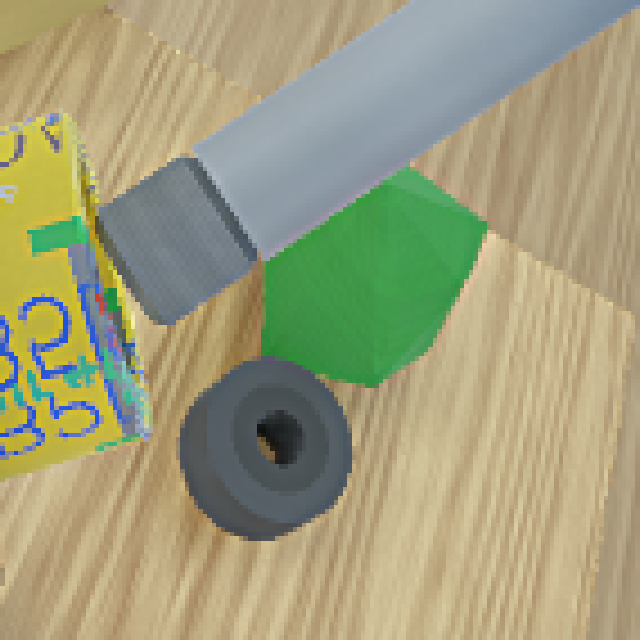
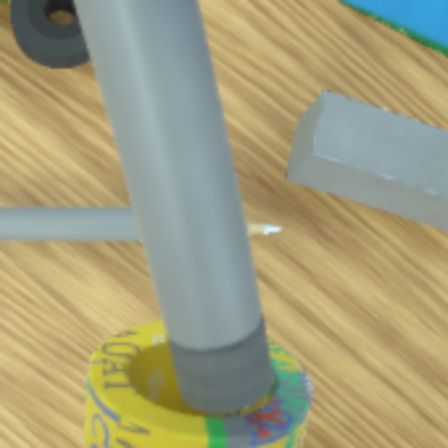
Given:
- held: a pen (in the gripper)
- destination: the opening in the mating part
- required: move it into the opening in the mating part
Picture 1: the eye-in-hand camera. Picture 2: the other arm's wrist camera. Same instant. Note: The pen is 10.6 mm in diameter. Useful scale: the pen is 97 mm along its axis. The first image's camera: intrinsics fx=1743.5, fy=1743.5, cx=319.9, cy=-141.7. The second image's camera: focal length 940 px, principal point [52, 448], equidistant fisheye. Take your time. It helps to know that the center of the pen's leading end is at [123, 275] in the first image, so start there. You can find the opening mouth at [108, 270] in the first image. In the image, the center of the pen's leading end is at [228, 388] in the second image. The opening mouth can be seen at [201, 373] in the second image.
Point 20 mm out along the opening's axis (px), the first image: [345, 201]
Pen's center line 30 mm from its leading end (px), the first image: [439, 61]
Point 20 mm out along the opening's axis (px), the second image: [219, 215]
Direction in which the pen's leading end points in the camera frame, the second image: [0.28, 0.73, 0.63]
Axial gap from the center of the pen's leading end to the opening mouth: 1 mm
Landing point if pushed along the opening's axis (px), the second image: [226, 399]
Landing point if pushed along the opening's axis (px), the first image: [104, 280]
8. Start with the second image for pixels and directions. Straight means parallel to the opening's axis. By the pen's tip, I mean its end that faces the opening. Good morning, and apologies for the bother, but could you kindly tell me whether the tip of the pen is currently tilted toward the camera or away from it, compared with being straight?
Away
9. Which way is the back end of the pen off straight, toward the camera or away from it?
Toward the camera, by 8°.
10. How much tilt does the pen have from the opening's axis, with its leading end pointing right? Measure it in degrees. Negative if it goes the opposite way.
16
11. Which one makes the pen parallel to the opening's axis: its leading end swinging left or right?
Left
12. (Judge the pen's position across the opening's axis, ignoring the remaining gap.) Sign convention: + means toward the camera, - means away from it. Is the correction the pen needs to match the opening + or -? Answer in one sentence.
The correction is -.
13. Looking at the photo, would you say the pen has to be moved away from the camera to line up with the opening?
Yes
